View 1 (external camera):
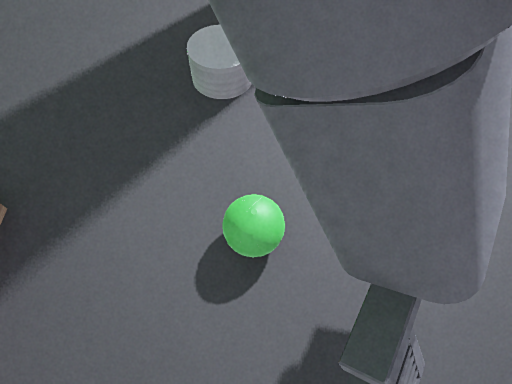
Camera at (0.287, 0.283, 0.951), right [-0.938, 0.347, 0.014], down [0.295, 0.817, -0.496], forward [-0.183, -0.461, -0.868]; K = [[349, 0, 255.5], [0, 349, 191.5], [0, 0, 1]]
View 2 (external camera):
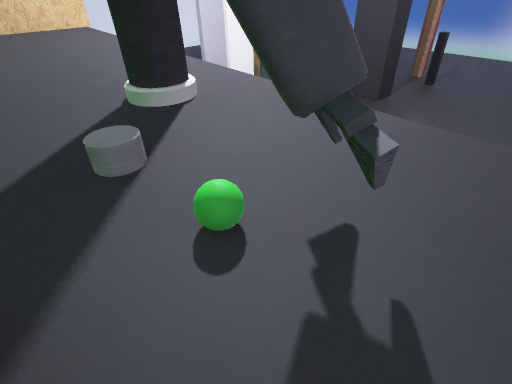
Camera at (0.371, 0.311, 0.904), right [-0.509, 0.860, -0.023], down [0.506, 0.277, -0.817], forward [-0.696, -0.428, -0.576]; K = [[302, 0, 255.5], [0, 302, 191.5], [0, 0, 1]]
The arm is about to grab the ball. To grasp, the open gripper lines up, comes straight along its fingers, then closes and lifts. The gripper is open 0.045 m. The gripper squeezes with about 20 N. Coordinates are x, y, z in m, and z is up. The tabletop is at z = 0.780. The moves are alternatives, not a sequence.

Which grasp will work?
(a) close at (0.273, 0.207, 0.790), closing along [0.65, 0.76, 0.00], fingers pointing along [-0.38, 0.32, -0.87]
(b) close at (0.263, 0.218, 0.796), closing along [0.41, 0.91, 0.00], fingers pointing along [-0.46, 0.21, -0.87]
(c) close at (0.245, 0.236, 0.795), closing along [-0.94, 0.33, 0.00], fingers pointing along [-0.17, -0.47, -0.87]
(b)

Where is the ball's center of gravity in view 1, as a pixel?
(253, 225)

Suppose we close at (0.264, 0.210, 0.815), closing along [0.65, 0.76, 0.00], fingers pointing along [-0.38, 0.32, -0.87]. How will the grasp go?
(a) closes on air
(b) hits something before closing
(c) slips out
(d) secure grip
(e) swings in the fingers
a

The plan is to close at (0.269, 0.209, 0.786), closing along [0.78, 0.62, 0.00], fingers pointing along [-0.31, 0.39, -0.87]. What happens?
It slips out as the fingers close.

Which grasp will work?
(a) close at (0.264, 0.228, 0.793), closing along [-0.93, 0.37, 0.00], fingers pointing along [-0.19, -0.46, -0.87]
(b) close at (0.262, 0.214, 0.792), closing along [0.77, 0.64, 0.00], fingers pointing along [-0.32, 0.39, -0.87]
(b)
